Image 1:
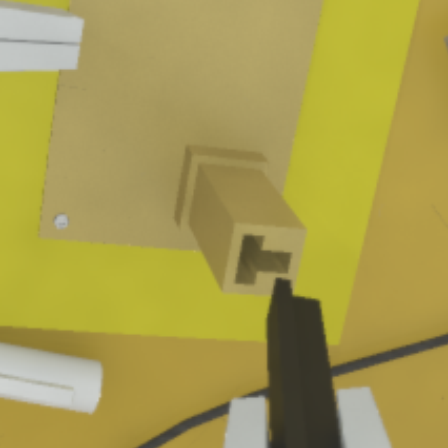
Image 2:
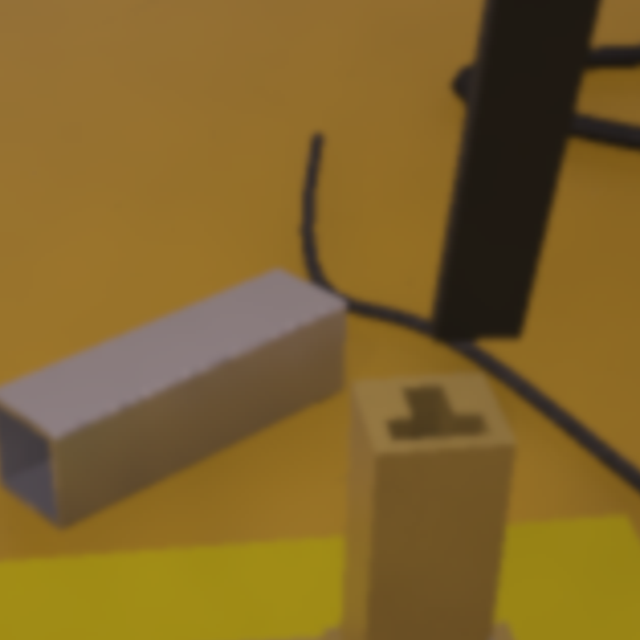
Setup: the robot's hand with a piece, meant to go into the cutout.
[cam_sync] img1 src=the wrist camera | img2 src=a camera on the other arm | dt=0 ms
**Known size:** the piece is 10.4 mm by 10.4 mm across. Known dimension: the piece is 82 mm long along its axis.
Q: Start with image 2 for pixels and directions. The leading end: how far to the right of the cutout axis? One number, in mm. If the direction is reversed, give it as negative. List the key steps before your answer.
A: Leading end at [469, 313], cutout at [431, 411]
Gap along the axis ≈ 10.2 mm
Pushed straight in, it lands at [461, 387]
Its miss has a component of 28.2 px to the right
Scale that way ≈ 8.28 px/mm
Offset = 28.2 / 8.28 = 3.4 mm
So: +3.4
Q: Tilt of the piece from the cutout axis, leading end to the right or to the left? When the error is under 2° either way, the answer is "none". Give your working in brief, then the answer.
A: Leading end at [469, 313]
30 mm back along its center line: [512, 93]
If it were straight, that would be at [493, 60]
The difference has a component of 20.8 px to the right
At about 9.66 px/mm, that's 20.8 / 9.66 = 2.2 mm
Its rear end leans asin(2.2 / 30) = 4° that way, so its leading end points to the left
So: Left
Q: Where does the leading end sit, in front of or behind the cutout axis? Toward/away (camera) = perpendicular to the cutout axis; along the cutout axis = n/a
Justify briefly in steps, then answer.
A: Image 2: leading end at [469, 313], cutout at [431, 411]
Image 1: leading end at [294, 302], cutout at [264, 261]
Let g be the gap along the axis, d the offset away from image 2's camera, and s the offset to the right in image 2
s ≈ 3.4 mm
In image 2 it looks 11.9 mm out along the axis: 0.85 g + 0.52 d - 0.01 s = 11.9
In image 1 it looks 0.7 mm across the axis (right is positive): 0.57 d - 0.82 s = 0.7
Solving: g = 10.3 mm, d = 6.1 mm
So: Behind
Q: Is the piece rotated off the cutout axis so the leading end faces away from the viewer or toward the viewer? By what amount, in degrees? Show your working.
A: If it were straight, the piece would be seen about 62° from end-on
It's seen about 49° from end-on
Its rear end leans 62 - 49 = 13° toward the viewer, so its leading end points away from the viewer
So: Away, 13°
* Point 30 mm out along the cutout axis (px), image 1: [303, 323]
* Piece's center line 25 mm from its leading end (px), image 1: [299, 357]
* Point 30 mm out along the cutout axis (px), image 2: [451, 173]
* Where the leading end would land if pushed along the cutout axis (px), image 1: [281, 282]
